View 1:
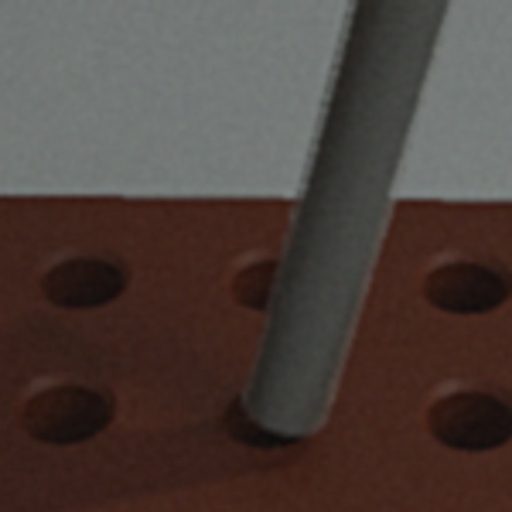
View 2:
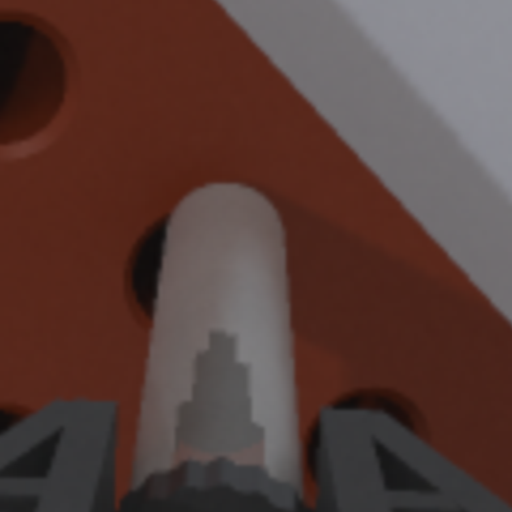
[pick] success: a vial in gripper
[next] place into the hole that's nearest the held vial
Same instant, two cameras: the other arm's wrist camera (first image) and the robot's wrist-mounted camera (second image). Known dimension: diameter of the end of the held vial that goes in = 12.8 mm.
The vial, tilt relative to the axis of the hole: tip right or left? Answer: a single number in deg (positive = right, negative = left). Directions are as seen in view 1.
-14
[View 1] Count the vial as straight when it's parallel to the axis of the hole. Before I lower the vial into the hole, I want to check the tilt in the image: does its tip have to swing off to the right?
Yes
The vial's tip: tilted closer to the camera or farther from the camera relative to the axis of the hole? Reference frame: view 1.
Closer
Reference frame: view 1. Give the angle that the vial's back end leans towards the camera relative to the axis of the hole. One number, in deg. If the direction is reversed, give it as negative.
-10
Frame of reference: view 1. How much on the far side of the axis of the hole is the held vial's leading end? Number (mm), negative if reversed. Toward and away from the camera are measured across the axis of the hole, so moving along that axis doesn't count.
-5.4
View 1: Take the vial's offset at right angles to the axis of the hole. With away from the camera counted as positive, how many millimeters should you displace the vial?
5.4 mm
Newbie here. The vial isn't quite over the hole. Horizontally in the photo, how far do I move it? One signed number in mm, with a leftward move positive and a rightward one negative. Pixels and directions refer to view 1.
+2.3 mm
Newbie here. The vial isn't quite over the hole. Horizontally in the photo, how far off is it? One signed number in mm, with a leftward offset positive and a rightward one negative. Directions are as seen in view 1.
-2.3 mm
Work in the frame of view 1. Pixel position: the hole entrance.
(267, 411)
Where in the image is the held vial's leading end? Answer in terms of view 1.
(282, 414)
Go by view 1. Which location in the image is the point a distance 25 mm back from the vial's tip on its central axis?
(329, 254)
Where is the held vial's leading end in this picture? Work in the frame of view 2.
(225, 238)
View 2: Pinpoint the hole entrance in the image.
(194, 277)
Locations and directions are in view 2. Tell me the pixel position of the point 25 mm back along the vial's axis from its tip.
(223, 292)
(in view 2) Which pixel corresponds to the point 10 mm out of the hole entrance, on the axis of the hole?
(219, 302)
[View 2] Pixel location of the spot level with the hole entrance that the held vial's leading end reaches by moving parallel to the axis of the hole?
(214, 229)
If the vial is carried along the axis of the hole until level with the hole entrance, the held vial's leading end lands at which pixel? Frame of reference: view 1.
(282, 435)
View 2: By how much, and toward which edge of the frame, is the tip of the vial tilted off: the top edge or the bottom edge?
3° toward the bottom edge
